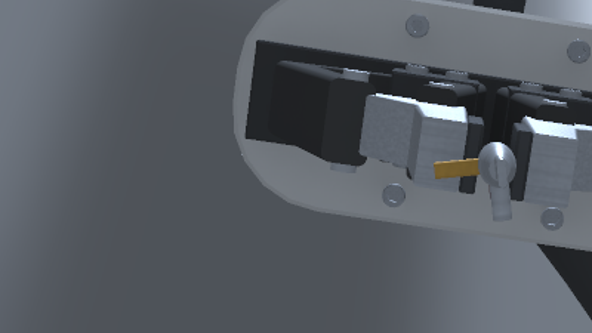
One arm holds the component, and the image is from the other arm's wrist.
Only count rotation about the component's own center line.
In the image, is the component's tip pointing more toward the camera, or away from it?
toward
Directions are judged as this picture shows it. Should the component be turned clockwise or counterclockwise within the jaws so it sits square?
clockwise
